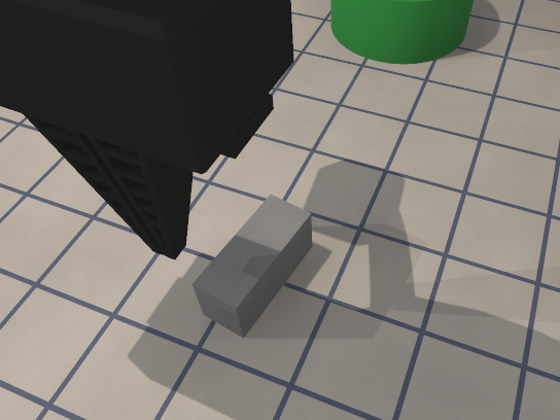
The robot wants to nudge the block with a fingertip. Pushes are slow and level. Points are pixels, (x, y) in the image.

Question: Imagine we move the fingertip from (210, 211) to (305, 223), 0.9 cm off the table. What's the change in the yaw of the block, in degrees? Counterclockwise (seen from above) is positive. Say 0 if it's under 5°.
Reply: -34
